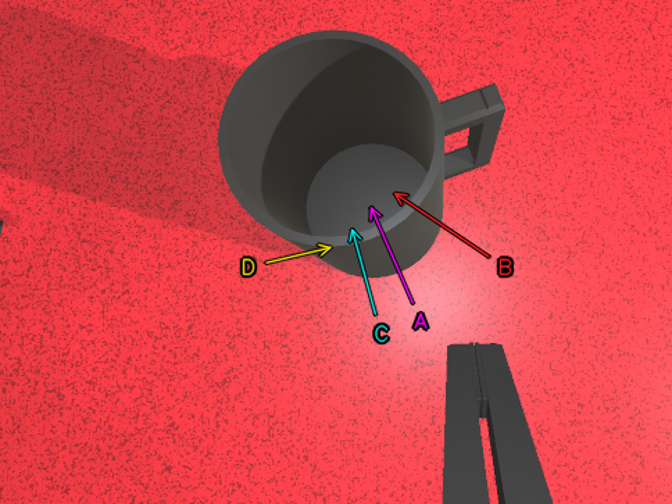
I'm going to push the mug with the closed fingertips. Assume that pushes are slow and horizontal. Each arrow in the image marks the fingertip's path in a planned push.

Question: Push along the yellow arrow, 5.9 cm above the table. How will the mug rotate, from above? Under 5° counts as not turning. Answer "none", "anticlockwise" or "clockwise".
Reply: anticlockwise
